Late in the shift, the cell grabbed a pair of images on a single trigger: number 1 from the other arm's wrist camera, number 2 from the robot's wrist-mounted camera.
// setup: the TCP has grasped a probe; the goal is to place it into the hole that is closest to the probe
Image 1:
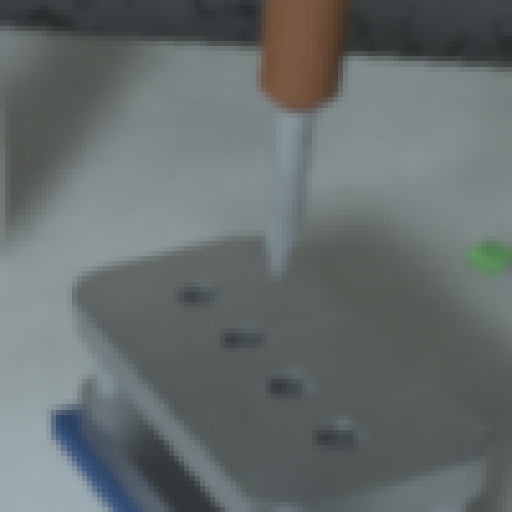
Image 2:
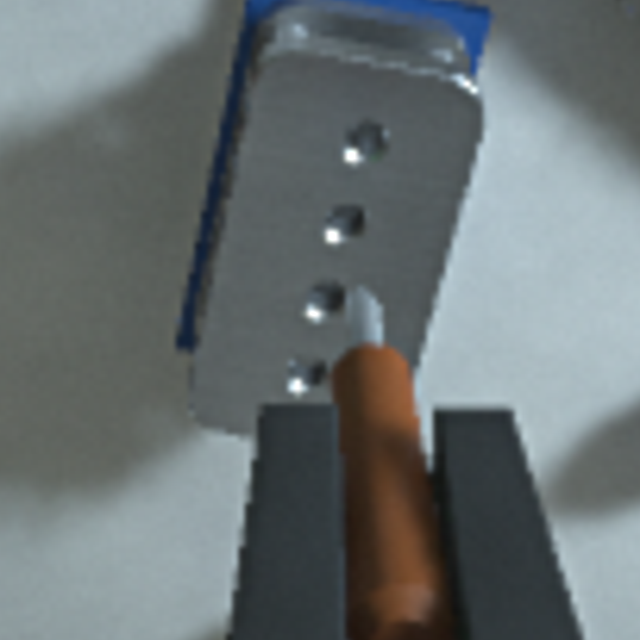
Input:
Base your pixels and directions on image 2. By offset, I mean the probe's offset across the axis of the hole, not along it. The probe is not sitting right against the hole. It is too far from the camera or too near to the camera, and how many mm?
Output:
Too far from the camera, by 1 mm.
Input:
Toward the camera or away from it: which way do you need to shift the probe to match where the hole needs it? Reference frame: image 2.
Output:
Toward
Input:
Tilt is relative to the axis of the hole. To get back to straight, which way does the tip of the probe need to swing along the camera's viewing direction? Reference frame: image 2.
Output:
Toward the camera
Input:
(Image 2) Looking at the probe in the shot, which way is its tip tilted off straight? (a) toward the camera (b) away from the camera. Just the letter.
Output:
b
